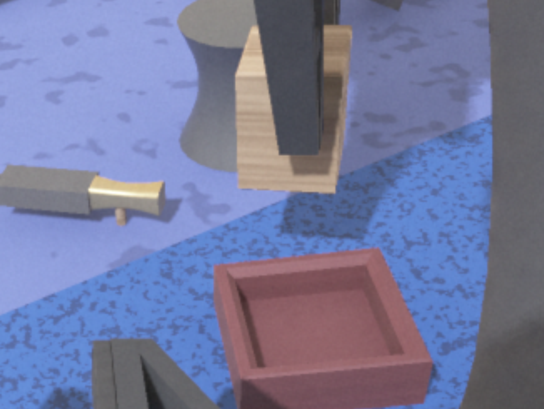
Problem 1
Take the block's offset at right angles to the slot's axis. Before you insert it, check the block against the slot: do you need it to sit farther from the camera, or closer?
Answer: Closer
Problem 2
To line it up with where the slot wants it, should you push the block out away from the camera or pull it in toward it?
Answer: Pull in
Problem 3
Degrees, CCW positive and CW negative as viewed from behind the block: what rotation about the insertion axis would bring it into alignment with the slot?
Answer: 19°
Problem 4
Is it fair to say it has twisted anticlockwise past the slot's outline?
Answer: No
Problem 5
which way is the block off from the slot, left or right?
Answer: left
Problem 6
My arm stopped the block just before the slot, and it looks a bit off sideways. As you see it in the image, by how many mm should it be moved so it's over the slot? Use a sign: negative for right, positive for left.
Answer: -5.4 mm
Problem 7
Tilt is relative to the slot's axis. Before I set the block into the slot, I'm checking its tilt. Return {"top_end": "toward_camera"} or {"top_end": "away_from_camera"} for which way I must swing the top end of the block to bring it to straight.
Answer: {"top_end": "away_from_camera"}
